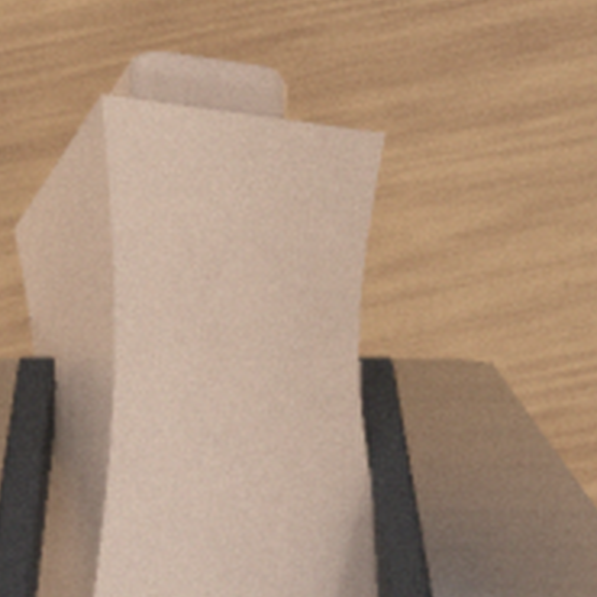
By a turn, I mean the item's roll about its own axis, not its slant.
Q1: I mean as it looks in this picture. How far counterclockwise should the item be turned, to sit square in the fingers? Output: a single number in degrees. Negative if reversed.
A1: 18
